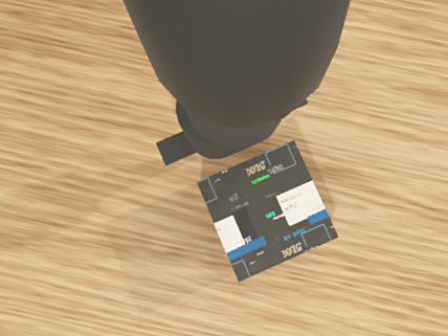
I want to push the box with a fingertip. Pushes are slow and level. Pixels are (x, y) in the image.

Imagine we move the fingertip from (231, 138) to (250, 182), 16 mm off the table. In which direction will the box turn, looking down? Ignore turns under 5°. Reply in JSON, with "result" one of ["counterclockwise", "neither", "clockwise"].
{"result": "neither"}

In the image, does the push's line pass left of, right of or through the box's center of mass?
Through it

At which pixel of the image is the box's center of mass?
(264, 209)

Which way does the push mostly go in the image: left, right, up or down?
down
